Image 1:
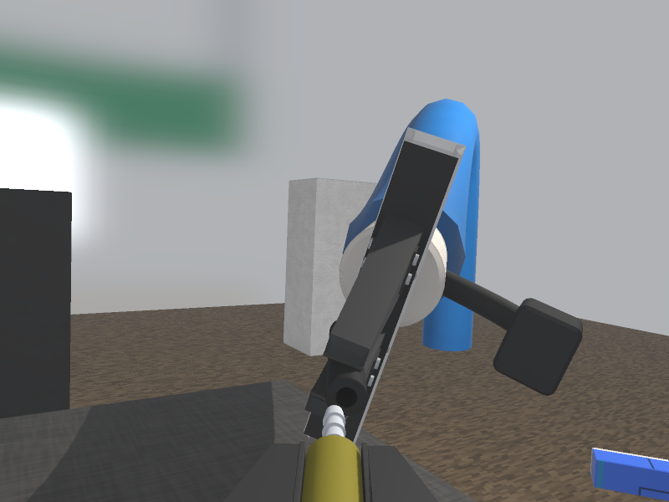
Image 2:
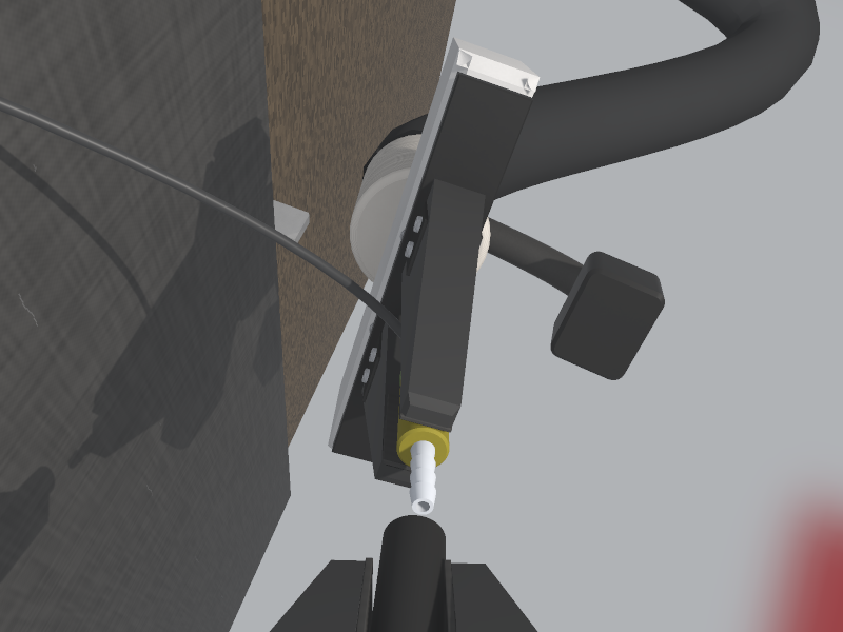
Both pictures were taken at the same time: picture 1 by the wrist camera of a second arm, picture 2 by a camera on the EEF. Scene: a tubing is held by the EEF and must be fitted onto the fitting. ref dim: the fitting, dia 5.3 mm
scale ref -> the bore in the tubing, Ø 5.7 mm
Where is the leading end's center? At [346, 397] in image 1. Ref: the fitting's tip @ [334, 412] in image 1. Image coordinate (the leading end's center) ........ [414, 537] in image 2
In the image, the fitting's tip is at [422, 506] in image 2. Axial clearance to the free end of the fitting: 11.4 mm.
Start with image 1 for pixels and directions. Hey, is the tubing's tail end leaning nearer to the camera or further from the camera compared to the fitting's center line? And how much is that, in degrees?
further, 3 degrees
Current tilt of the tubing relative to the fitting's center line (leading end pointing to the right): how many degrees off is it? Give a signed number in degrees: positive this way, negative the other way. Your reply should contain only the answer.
0
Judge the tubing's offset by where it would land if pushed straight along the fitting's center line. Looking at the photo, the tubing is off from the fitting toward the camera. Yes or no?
No
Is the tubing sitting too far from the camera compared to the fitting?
Yes
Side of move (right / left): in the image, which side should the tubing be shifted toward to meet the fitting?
Left
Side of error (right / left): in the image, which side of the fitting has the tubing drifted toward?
Right
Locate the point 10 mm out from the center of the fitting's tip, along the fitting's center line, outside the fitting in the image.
[334, 391]
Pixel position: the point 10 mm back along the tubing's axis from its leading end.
[346, 380]
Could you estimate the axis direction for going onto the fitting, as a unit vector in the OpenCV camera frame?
[-0.01, 0.25, -0.97]
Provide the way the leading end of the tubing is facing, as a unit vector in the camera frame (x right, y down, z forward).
[-0.01, 0.20, -0.98]
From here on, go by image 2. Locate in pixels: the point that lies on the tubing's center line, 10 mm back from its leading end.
[410, 584]
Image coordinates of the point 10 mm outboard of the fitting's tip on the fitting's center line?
[422, 547]
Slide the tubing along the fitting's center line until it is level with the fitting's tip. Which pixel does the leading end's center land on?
[415, 491]
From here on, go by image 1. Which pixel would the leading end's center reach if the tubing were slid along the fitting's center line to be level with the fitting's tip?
[347, 422]
